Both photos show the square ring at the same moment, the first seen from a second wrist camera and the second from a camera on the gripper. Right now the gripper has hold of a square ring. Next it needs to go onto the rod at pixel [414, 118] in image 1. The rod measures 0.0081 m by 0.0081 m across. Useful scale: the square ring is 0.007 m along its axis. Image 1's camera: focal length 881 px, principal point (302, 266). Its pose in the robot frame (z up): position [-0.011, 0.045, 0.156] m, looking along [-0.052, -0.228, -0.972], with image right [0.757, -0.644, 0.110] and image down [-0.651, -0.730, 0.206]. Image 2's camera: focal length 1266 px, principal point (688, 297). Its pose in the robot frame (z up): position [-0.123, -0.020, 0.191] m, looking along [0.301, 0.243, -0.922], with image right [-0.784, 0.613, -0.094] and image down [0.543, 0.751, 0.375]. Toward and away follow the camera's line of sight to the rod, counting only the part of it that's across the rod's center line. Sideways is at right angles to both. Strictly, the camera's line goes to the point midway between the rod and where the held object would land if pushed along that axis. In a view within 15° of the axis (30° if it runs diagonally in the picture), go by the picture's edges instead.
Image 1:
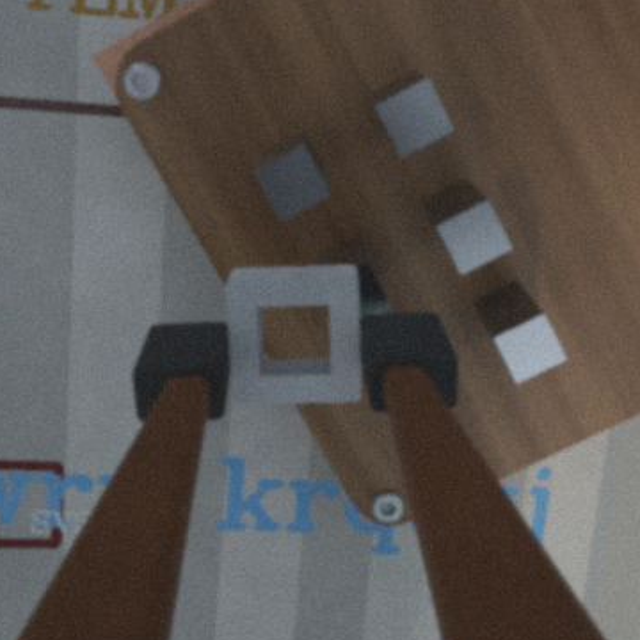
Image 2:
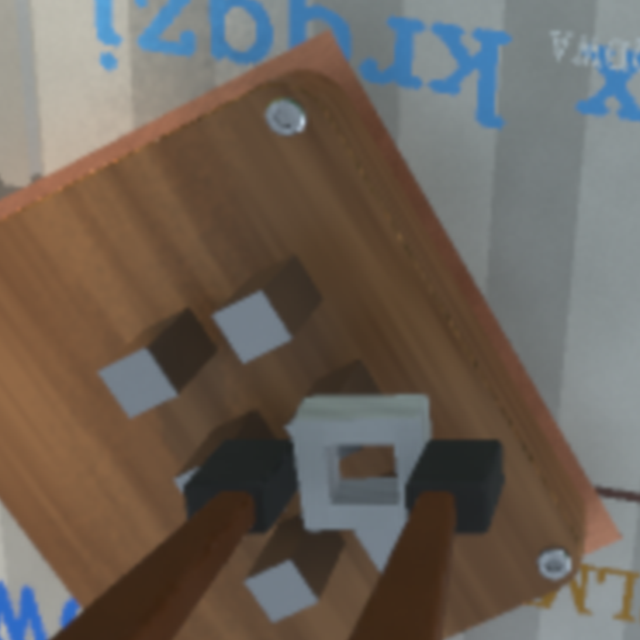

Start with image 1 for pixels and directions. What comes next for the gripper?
Swing the square ring's rear end 4.0 degrees toward the bottom of the picture, pivoting on its leading end. Twist it 26.1 degrees counterclockwise, as seen from its rear end. Move the square ring 16.2 mm right and 27.7 mm toward the top of the picture. Then guide it straight on.
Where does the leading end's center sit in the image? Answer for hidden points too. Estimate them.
(296, 326)
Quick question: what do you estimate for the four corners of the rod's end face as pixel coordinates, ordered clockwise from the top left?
(374, 106), (428, 77), (454, 130), (401, 158)
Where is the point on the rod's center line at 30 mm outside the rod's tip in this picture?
(449, 148)
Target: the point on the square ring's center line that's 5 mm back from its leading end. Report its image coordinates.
(294, 336)
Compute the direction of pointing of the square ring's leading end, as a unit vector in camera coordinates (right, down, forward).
[0.04, -0.20, 0.98]
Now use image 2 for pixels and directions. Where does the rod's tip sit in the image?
(281, 591)
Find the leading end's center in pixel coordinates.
(371, 449)
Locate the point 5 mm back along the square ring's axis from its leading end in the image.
(364, 467)
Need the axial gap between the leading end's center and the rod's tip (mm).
7.0 mm
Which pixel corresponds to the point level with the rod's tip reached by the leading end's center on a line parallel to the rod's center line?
(381, 427)
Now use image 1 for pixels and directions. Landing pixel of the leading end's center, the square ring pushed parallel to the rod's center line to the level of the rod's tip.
(296, 310)
